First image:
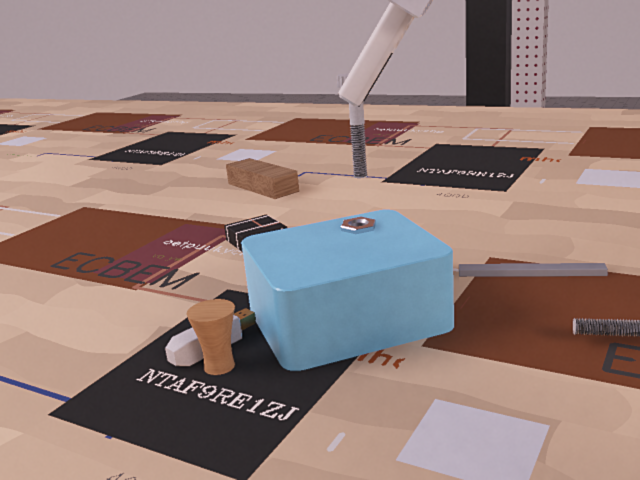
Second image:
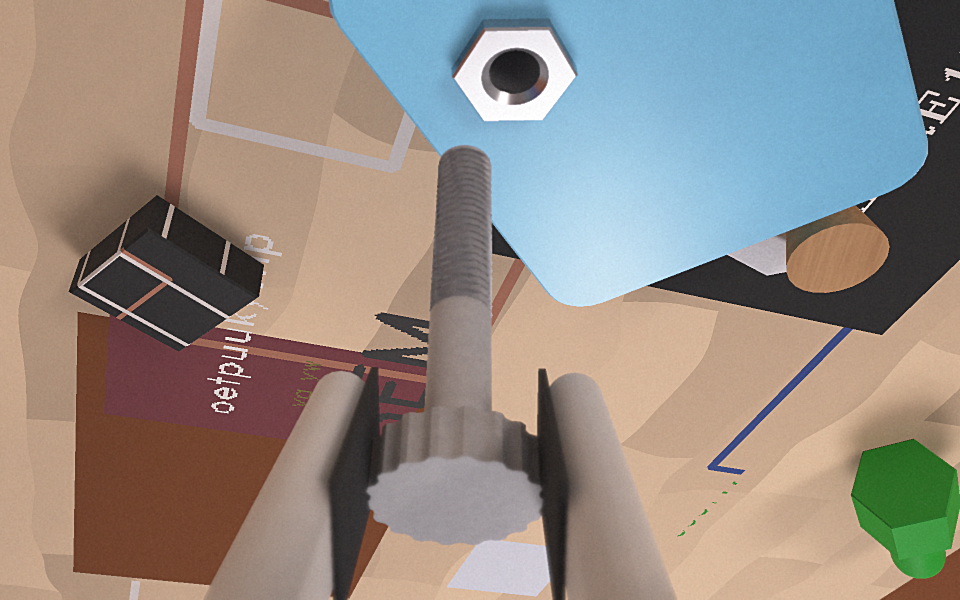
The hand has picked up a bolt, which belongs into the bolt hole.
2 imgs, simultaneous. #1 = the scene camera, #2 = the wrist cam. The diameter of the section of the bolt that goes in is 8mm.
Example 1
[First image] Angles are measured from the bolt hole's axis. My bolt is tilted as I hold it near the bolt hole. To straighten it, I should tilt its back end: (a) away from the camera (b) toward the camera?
b
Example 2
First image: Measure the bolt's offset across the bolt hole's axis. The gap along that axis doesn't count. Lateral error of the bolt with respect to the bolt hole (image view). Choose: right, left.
Right
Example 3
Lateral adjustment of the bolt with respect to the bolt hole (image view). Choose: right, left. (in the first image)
Left
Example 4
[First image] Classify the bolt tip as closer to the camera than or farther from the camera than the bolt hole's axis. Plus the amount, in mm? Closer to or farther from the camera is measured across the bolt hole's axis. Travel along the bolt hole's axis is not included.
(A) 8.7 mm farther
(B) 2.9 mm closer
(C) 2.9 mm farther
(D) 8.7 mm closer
A
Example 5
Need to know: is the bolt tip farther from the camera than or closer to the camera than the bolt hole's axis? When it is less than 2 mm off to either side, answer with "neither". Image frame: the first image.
Farther
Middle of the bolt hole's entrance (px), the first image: [358, 222]
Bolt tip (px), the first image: [360, 176]
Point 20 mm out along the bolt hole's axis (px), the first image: [355, 188]
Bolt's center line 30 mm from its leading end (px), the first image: [357, 122]
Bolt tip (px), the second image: [464, 164]
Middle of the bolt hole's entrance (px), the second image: [515, 77]
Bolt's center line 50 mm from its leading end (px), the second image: [456, 459]
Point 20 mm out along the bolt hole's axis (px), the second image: [524, 155]
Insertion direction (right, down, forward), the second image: [-0.04, -0.75, 0.66]
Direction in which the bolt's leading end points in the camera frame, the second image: [0.01, -0.75, 0.66]
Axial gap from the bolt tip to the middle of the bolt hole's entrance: 23.7 mm
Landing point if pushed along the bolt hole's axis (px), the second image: [460, 70]
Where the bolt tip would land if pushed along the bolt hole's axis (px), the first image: [363, 217]
